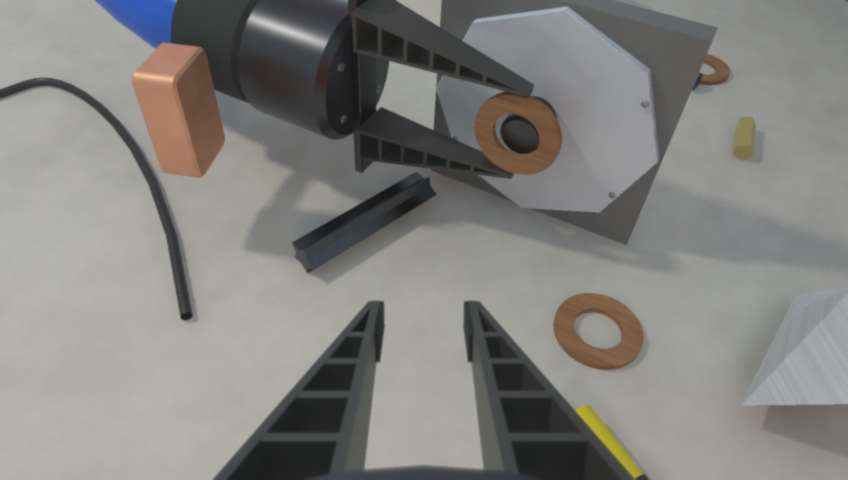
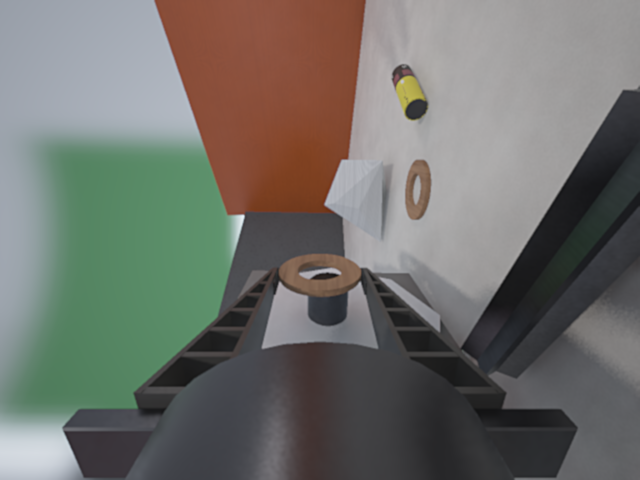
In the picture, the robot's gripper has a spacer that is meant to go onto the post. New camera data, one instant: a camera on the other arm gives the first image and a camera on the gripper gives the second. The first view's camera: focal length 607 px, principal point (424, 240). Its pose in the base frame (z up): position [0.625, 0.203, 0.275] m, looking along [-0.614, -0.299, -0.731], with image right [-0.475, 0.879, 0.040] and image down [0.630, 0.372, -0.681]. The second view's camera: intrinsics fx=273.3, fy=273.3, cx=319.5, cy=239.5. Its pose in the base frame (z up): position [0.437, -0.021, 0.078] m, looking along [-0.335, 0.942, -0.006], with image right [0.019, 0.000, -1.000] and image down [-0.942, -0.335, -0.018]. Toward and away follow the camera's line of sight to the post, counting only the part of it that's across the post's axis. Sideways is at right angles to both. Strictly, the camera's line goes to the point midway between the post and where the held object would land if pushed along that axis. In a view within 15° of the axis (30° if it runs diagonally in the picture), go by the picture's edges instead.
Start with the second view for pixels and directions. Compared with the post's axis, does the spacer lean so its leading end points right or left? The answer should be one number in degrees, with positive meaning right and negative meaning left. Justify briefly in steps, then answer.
Leading end at (320, 275)
10 mm back along its center line: (320, 260)
If it were straight, that would be at (320, 260)
The difference has a component of 0.3 px left
At about 1.68 px/mm, that's 0.3 / 1.68 = 0.2 mm
Its tail end leans asin(0.2 / 10) = 1° that way, so its leading end points right
=> 1
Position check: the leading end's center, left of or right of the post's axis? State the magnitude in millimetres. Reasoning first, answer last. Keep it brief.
Leading end at (320, 275), post at (328, 280)
Gap along the axis ≈ 3.1 mm
Pushed straight on, it lands at (319, 280)
Its miss has a component of 8.5 px left
Scale that way ≈ 1.64 px/mm
Offset = 8.5 / 1.64 = 5.2 mm
=> 5.2 mm left
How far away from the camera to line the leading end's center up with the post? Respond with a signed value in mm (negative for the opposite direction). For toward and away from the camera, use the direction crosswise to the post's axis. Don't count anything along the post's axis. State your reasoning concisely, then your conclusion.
The second view: leading end at (320, 275), post at (328, 280)
The first view: leading end at (518, 132), post at (519, 137)
Let g be the gap along the axis, d the offset away from the second view's camera, and s the offset to the right in the second view
s ≈ -5.2 mm
In the second view it looks 2.4 mm out along the axis: 0.88 g + 0.47 d + 0.01 s = 2.4
In the first view it looks -2.2 mm across the axis (right is positive): 0.95 d + 0.32 s = -2.2
Solving: g = 3.1 mm, d = -0.6 mm
=> 0.6
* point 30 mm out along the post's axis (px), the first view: (498, 168)
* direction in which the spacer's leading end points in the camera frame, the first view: [0.48, -0.62, 0.63]
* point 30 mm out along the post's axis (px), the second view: (329, 233)
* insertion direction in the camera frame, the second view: [-0.02, 0.94, 0.33]
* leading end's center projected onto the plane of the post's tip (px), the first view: (520, 129)
